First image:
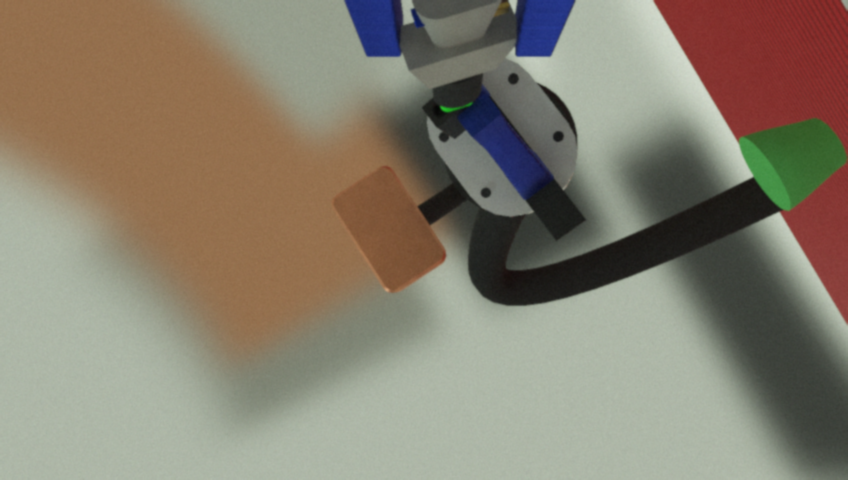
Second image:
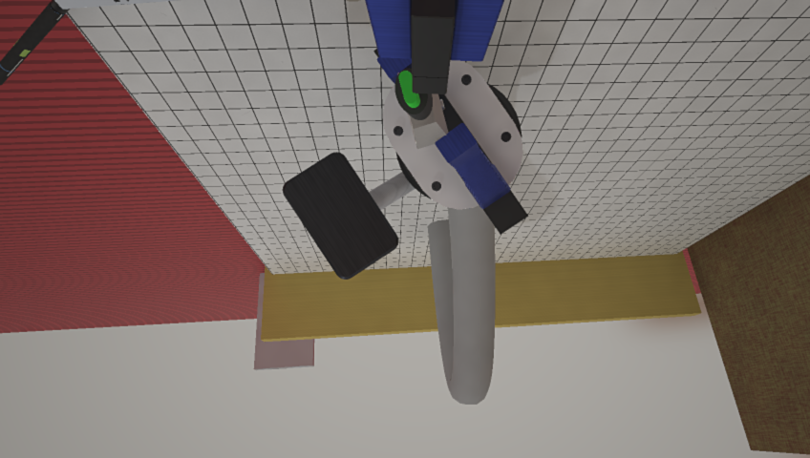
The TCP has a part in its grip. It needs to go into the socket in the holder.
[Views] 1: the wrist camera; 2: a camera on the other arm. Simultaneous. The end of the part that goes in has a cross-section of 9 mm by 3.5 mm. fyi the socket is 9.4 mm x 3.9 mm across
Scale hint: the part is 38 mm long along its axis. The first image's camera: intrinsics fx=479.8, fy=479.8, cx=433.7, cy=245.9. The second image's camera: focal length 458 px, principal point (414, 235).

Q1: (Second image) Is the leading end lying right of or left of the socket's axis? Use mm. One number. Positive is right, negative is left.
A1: -5.6

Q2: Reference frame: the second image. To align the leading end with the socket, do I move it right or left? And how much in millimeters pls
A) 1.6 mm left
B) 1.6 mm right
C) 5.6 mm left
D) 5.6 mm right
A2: D

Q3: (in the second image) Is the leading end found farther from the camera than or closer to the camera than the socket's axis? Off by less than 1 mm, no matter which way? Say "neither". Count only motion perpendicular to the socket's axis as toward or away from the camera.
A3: farther

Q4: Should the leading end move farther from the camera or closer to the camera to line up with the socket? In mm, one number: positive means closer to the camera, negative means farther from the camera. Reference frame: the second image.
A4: +2.9

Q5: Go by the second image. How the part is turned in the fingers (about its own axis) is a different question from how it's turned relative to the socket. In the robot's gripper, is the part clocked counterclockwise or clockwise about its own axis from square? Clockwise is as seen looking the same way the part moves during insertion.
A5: counterclockwise

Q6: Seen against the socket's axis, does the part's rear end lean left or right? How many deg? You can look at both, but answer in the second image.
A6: right, 9°

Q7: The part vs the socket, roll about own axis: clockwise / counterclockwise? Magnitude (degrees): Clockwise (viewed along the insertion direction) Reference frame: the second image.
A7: clockwise, 17°

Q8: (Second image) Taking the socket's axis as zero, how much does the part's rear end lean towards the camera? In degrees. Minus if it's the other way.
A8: -22

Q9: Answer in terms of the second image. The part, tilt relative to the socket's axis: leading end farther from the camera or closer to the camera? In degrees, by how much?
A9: closer, 22°
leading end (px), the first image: (457, 103)
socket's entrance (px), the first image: (446, 102)
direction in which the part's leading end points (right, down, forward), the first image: [0.04, 0.26, 0.96]
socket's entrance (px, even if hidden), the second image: (430, 68)
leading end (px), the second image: (407, 87)
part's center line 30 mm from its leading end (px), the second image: (424, 107)
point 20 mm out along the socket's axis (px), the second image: (428, 113)
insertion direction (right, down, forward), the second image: [0.00, -0.27, -0.96]
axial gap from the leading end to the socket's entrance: 11.9 mm
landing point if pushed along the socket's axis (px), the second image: (406, 57)
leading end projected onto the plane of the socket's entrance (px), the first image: (465, 112)

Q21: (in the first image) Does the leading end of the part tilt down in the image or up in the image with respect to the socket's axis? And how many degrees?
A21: down, 20°

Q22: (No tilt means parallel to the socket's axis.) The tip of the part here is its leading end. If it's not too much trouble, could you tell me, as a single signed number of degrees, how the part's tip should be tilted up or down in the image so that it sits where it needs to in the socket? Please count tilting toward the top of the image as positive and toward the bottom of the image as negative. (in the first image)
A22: +20°
